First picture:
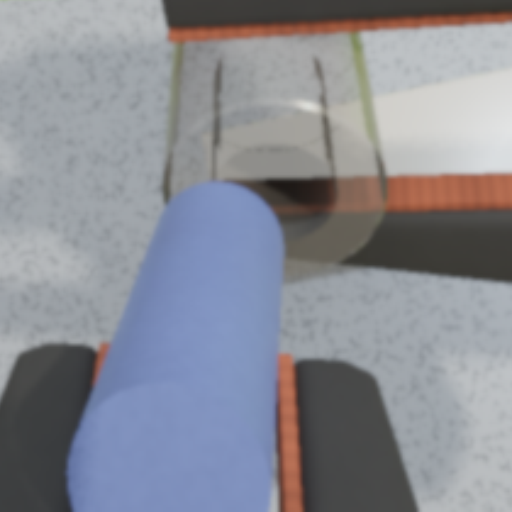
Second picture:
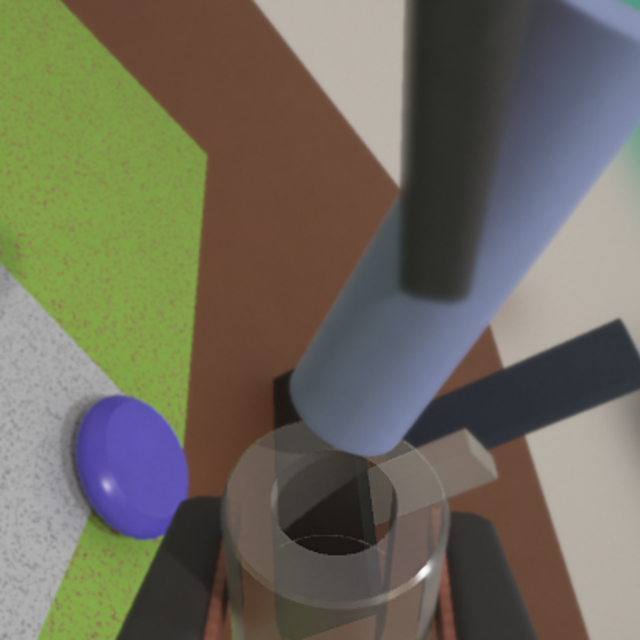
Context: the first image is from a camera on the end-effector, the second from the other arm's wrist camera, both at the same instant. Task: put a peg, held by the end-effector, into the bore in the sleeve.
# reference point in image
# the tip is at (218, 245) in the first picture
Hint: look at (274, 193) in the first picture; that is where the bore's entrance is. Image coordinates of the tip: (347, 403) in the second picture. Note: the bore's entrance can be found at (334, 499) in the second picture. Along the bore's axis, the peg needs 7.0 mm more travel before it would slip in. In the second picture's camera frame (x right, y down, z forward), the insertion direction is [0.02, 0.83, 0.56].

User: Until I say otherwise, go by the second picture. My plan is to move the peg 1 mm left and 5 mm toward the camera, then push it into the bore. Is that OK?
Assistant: Not yet. Tilt the peg's rear end 23 degrees left, pivoting on its tip. Then make that move, and slide it straight in.
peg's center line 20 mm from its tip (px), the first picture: (197, 343)
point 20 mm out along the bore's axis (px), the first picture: (283, 369)
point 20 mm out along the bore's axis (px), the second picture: (340, 325)
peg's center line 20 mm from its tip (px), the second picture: (461, 232)
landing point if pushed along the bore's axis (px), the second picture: (344, 456)
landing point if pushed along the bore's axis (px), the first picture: (218, 191)
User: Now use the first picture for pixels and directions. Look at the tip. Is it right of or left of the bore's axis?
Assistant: left
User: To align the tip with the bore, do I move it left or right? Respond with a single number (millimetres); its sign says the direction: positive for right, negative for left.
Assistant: 5
